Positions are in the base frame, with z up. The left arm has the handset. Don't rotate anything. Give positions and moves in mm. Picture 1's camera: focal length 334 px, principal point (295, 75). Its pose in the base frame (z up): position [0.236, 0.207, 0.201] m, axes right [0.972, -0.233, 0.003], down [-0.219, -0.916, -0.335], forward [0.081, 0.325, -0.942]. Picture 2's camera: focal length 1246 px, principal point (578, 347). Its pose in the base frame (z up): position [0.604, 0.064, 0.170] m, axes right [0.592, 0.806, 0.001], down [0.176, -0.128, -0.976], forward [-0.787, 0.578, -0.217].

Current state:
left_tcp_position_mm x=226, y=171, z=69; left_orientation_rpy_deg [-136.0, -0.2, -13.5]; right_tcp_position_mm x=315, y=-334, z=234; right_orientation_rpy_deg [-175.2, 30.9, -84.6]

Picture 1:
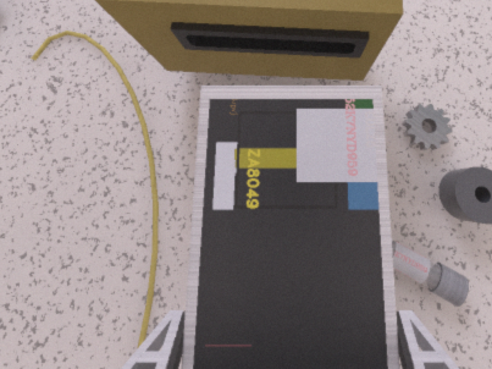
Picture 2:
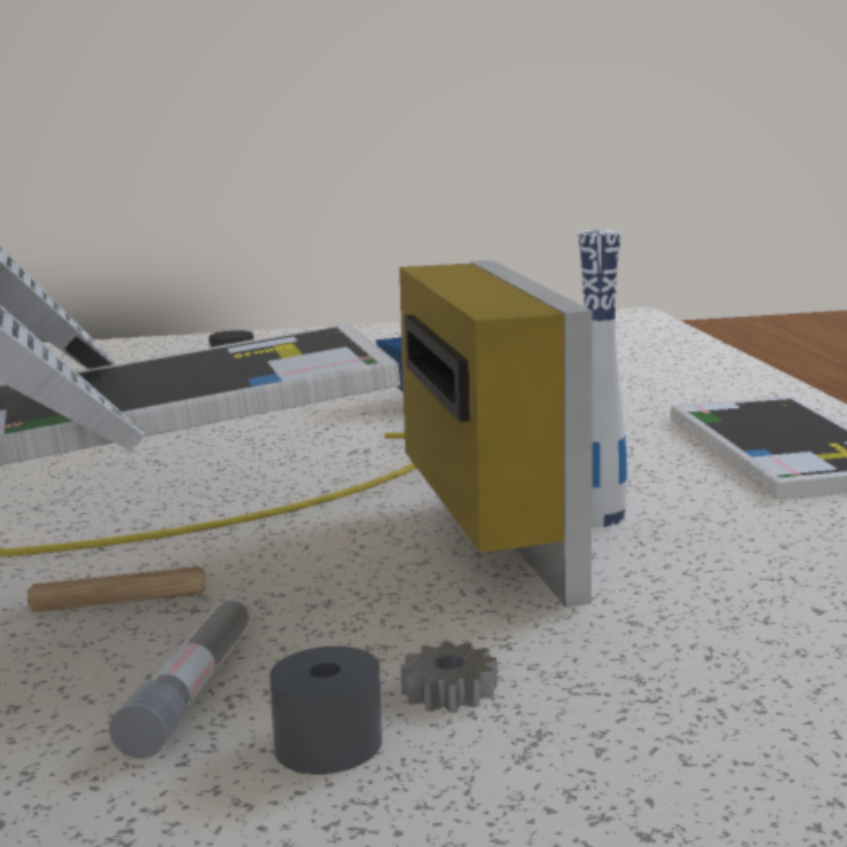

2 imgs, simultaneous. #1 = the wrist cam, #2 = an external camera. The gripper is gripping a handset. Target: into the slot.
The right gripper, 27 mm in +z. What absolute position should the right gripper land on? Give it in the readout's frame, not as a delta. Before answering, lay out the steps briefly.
Now at x=315, y=-334, z=234
Move by x=0, y=0, z=27
x: 315 + 0 = 315
y: -334 + 0 = -334
z: 234 + 27 = 261
So: x=315, y=-334, z=261
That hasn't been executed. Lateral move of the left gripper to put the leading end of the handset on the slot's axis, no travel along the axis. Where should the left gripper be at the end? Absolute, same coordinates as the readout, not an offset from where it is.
x=216, y=174, z=61
